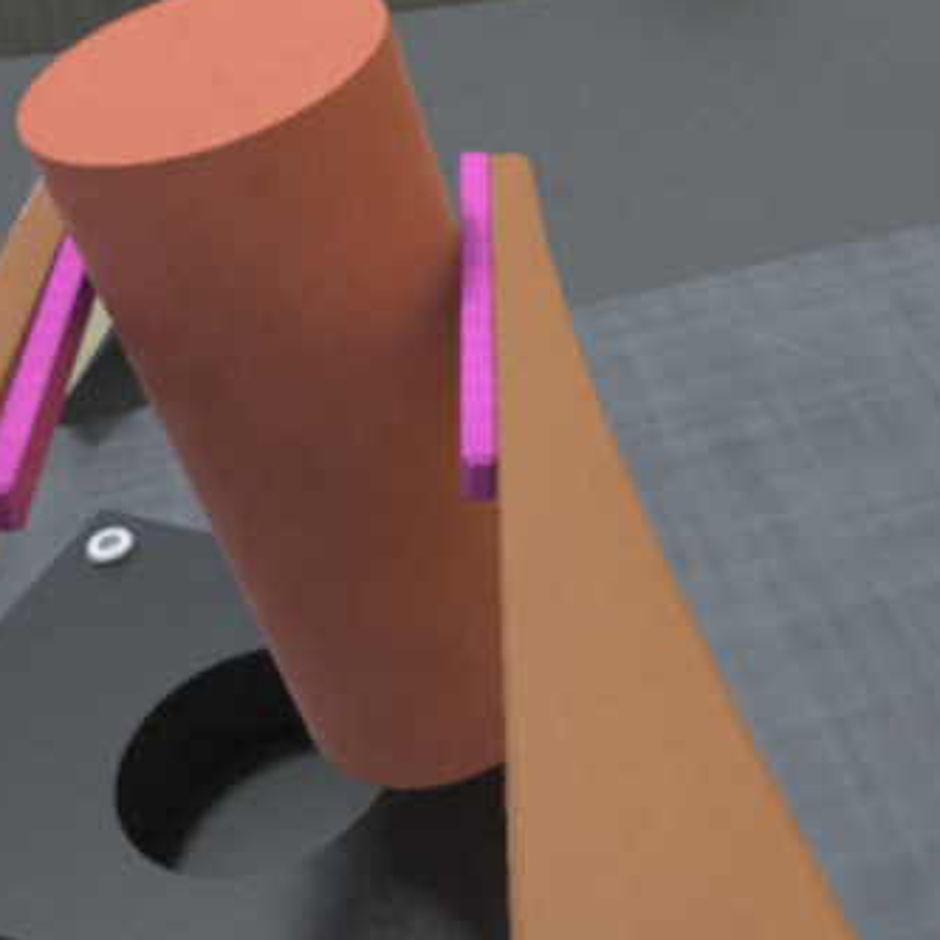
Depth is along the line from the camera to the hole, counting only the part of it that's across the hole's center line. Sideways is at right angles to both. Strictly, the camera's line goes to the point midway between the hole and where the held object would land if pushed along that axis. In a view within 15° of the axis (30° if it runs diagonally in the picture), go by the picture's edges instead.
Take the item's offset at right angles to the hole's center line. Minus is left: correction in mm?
-18.1 mm

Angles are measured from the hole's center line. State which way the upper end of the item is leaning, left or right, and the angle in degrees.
Left, 7 degrees
